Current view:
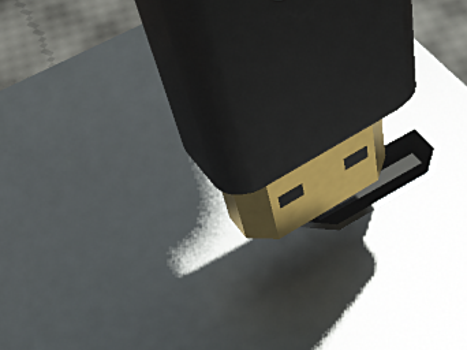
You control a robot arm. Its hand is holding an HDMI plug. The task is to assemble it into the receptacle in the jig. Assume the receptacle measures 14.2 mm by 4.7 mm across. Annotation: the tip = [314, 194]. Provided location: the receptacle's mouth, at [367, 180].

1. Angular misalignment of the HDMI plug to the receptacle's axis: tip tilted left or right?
right

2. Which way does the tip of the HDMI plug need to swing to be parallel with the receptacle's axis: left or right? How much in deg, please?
6 deg left

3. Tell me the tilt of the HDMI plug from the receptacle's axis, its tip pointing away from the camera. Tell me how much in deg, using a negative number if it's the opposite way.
-4

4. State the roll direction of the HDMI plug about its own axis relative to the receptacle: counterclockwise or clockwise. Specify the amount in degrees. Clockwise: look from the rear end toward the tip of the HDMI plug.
0 deg

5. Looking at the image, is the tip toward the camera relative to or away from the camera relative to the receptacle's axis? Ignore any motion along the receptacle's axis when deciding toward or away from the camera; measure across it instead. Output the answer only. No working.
toward

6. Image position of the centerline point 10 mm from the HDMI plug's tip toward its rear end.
[298, 109]

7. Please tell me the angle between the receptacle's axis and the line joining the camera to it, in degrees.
37

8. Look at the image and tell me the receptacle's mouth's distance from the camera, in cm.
8.1 cm

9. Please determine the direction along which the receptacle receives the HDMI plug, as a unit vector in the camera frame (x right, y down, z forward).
[0.08, 0.60, 0.80]

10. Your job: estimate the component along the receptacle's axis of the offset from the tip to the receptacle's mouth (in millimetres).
4

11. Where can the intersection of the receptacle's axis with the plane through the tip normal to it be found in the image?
[368, 153]

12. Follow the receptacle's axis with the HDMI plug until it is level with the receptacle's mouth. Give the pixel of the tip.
[315, 220]
